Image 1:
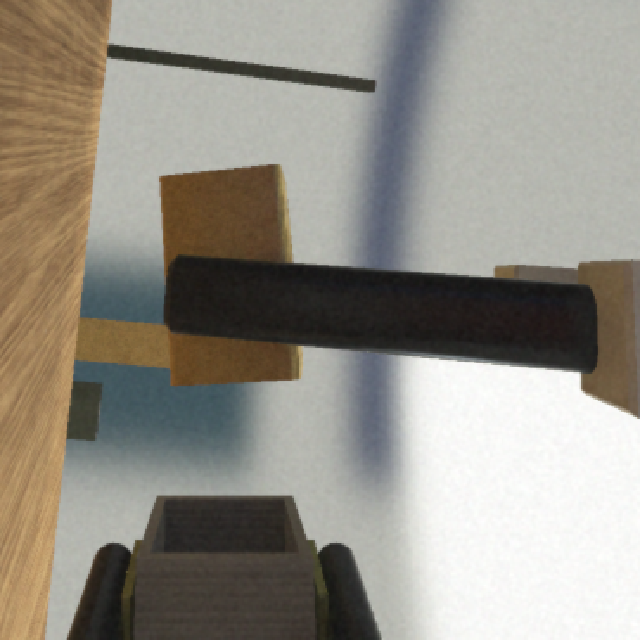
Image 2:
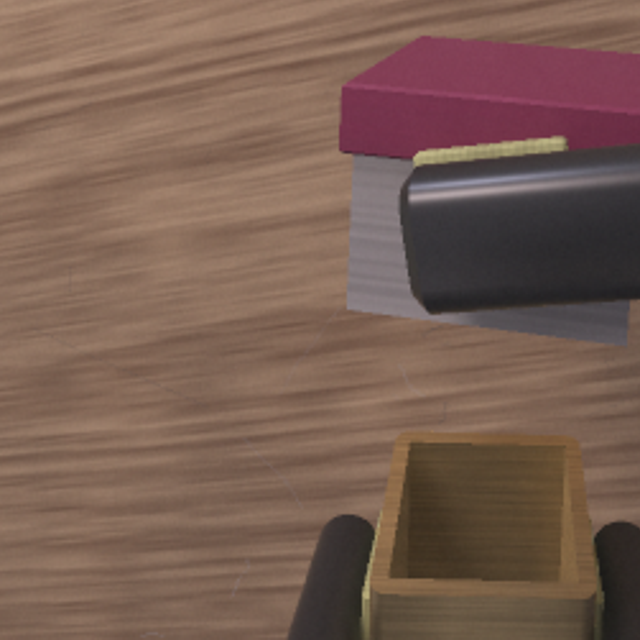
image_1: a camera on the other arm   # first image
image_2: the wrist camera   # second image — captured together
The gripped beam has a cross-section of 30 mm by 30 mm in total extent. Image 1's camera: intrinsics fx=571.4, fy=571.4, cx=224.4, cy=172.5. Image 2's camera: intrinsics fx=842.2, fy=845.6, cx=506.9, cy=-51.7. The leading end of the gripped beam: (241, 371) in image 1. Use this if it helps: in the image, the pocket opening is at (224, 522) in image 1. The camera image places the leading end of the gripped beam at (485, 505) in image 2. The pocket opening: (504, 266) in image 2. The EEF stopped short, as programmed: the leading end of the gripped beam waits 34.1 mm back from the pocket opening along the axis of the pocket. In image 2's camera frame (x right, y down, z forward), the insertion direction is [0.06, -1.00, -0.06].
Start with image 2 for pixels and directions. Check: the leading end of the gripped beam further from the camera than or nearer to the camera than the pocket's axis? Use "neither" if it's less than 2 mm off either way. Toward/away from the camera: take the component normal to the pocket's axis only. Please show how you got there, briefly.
Image 2: tip at (485, 505), pocket at (504, 266)
Image 1: tip at (241, 371), pocket at (224, 522)
Let g be the gap along the axis, d the offset away from image 2's camera, and s the offset to the right in image 2
s ≈ -0.7 mm
In image 2 it looks 32.8 mm out along the axis: 0.91 g - 0.41 d = 32.8
In image 1 it looks 4.3 mm across the axis (right is positive): -0.99 d - 0.13 s = 4.3
Solving: g = 34.1 mm, d = -4.3 mm
So: nearer
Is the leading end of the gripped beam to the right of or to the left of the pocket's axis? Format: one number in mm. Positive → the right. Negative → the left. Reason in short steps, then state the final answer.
Tip at (485, 505), pocket at (504, 266)
Gap along the axis ≈ 34.1 mm
Pushed straight in, it lands at (498, 279)
Its miss has a component of 5.1 px to the left
Scale that way ≈ 6.8 px/mm
Offset = 5.1 / 6.8 = 0.8 mm
So: -0.8
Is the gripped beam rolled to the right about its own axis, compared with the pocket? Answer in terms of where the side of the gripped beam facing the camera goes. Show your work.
Across its tip, its midline runs from (383, 502) to (587, 508)
Matched to the pocket, that would run from (387, 490) to (587, 520)
So it's rolled about 9° to the right
So: yes
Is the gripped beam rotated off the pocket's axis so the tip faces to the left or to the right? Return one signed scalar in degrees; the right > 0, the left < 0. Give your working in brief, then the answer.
Tip at (485, 505)
20 mm back along its center line: (482, 625)
If it were straight, that would be at (478, 634)
The difference has a component of 3.3 px to the right
At about 6.69 px/mm, that's 3.3 / 6.69 = 0.5 mm
Its tail end leans asin(0.5 / 20) = 1° that way, so its tip points to the left
So: -1
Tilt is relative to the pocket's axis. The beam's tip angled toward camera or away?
toward
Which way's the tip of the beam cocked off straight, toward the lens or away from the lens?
Toward
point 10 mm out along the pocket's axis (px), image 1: (224, 477)
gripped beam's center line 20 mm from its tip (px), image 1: (235, 290)
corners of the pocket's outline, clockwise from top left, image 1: (165, 499), (284, 499), (299, 552), (150, 552)
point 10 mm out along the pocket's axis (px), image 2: (500, 331)
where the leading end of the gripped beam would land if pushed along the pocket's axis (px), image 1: (242, 522)
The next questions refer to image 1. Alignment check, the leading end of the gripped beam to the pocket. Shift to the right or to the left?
left
